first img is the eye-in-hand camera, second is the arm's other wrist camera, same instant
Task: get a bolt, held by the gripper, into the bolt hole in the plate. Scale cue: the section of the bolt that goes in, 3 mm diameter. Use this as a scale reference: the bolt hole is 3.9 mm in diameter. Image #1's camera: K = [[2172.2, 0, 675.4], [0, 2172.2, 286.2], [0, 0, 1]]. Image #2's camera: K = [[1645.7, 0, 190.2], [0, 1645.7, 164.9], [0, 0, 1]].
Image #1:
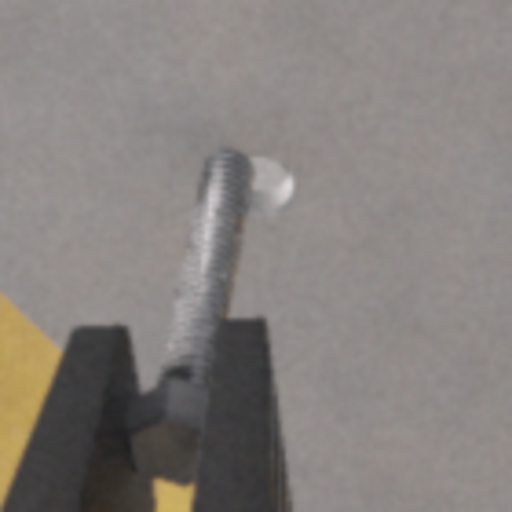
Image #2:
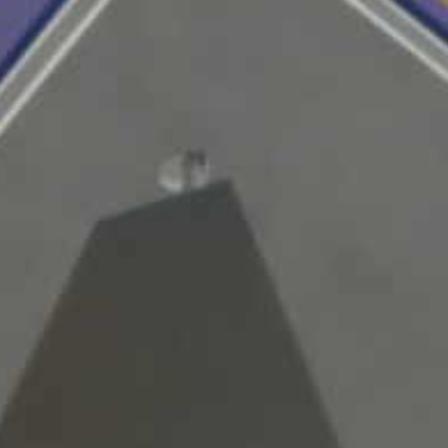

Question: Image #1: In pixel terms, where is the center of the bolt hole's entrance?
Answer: [258, 187]
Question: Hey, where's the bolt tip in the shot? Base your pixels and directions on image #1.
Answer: [229, 167]
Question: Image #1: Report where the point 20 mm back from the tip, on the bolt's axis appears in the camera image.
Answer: [184, 399]
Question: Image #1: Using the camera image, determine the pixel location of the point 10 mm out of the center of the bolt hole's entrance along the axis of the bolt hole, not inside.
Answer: [248, 288]
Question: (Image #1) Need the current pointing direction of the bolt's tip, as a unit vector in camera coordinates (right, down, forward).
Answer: [-0.05, -0.63, 0.77]
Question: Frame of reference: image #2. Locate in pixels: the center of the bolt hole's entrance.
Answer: [176, 174]
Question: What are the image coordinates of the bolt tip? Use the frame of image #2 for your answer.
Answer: [197, 162]
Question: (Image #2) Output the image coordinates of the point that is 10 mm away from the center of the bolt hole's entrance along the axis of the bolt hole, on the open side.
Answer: [179, 215]
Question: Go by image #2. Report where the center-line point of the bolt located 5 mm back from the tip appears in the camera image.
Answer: [197, 180]
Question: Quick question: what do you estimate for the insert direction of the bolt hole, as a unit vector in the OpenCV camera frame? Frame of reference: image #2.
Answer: [-0.04, -0.39, 0.92]
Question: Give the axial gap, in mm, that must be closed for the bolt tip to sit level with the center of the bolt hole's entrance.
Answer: 1.8 mm
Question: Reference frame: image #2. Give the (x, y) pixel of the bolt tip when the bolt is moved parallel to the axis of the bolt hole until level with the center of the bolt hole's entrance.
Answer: [196, 156]
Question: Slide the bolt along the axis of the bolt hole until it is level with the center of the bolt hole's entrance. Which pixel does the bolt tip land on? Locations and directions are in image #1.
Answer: [231, 150]
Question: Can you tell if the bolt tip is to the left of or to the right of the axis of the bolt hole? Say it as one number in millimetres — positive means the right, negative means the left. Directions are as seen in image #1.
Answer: -1.8
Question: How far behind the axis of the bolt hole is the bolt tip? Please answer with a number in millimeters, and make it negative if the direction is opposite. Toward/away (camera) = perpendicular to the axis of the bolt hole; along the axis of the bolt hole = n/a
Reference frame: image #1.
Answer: -2.4
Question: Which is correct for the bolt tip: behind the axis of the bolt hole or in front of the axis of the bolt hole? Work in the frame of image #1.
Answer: In front
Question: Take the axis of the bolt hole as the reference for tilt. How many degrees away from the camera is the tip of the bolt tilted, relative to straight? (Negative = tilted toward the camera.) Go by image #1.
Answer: -3°
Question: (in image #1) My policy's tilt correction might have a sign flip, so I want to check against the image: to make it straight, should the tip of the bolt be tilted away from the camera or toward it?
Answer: The tip should be tilted away from the camera.
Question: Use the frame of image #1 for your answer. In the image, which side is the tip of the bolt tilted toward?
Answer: Right
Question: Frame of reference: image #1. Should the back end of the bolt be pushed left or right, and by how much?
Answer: Right, 3°
